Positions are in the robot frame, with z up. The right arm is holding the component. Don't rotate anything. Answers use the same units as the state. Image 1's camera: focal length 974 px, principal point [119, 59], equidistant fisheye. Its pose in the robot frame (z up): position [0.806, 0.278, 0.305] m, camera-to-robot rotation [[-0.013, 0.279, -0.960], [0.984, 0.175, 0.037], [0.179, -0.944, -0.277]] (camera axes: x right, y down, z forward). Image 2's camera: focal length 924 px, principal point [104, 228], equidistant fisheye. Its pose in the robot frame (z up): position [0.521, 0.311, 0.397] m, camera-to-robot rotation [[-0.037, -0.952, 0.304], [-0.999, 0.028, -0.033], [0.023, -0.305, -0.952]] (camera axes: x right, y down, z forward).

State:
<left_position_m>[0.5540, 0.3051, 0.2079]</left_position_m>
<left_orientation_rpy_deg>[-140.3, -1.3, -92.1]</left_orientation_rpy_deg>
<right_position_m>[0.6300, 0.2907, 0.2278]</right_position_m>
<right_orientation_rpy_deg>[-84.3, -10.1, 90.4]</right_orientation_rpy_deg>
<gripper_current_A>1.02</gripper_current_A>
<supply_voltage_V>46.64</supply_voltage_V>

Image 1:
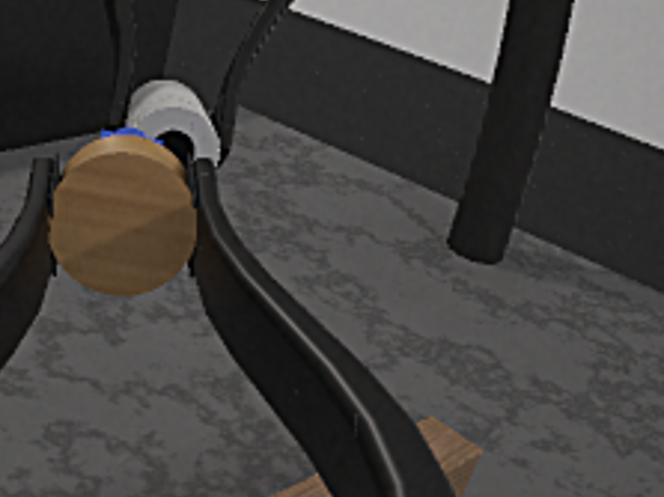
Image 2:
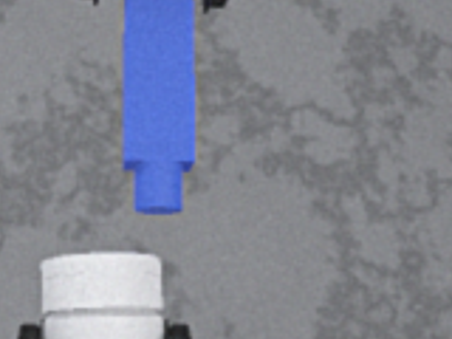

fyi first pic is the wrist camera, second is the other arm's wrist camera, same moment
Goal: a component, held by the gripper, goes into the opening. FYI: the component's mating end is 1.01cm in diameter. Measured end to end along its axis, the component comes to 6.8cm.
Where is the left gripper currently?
[0.5540, 0.3051, 0.2079]
